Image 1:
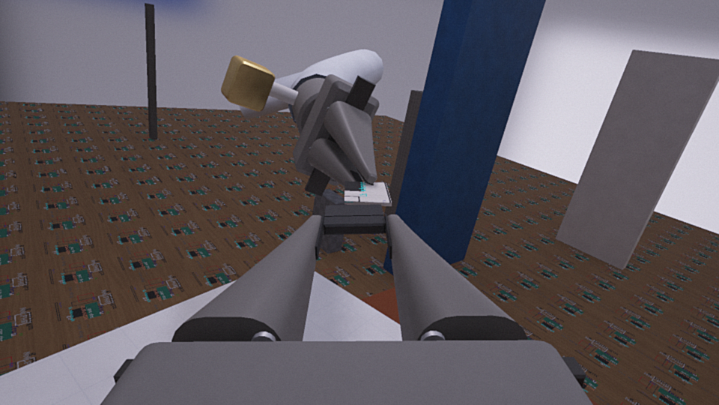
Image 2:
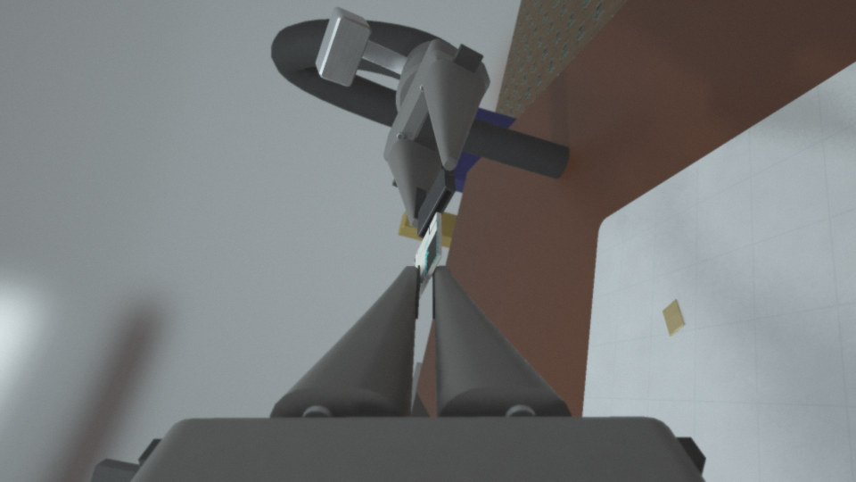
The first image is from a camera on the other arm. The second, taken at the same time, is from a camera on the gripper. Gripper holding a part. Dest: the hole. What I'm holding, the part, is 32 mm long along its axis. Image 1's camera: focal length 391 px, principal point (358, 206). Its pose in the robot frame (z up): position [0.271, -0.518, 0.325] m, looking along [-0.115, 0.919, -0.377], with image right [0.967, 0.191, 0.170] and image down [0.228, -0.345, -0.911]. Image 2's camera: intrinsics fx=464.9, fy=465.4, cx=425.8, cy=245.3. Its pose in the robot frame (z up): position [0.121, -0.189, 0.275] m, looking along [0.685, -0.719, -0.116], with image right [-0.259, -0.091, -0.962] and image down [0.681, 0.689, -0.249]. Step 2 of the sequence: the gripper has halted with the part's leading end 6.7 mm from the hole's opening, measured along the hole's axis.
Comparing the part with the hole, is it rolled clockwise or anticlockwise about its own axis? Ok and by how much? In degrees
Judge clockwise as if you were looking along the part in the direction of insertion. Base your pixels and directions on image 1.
4 degrees anticlockwise
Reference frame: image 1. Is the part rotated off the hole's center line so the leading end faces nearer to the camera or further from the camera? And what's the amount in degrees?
1 degree further
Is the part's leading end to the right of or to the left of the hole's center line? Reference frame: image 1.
right
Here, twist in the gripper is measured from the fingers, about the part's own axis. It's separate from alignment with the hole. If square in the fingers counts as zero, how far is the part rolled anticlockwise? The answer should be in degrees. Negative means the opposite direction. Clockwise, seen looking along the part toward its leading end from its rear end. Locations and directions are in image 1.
-23
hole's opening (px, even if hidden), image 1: (353, 209)
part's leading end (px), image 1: (368, 203)
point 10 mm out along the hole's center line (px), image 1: (353, 202)
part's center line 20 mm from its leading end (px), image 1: (366, 190)
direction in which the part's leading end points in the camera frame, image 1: [0.03, 0.37, -0.93]
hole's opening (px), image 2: (436, 214)
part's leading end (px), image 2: (427, 235)
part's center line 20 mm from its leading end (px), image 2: (426, 262)
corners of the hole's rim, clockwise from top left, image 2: (446, 189), (452, 192), (426, 237), (420, 235)
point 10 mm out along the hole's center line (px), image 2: (436, 226)
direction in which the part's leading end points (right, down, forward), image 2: [0.02, -0.53, 0.85]
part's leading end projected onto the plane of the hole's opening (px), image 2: (427, 227)
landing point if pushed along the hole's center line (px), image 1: (368, 208)
